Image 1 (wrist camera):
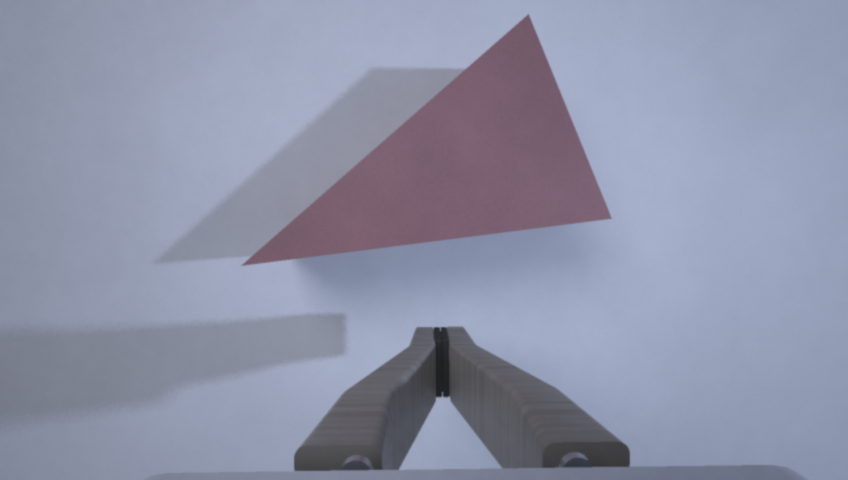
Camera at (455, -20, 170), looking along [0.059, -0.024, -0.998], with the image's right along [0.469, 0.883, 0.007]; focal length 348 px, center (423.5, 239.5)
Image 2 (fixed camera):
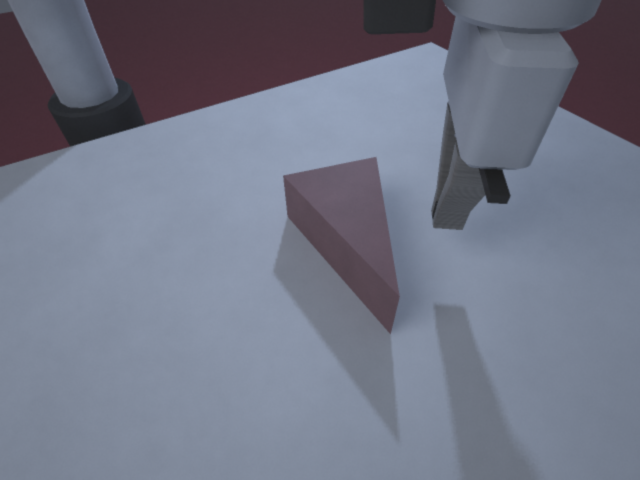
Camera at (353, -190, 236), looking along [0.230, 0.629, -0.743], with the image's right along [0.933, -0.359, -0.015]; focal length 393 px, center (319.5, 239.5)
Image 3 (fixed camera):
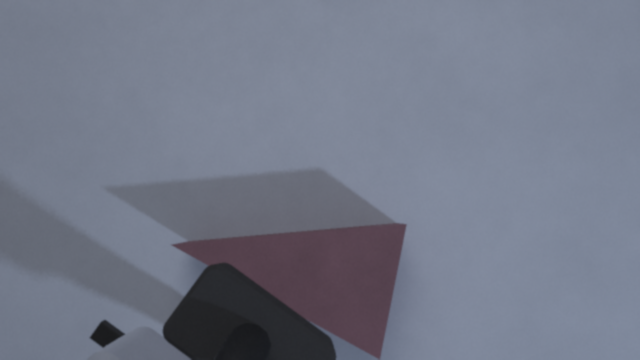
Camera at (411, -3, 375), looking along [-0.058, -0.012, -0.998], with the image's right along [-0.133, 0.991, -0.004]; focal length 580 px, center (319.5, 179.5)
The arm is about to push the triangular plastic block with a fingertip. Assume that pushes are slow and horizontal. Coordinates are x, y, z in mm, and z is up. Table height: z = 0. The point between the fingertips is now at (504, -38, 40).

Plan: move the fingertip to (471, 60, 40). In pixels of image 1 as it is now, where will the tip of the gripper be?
(633, 154)

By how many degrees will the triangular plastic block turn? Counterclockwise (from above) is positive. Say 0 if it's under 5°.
24

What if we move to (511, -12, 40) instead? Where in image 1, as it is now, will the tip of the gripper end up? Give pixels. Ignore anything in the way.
(508, 336)

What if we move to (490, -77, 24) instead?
(343, 353)

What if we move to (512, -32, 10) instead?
(455, 336)

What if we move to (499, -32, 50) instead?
(450, 345)

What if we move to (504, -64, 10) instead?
(389, 353)

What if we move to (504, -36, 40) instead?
(445, 349)

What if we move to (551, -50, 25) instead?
(466, 446)
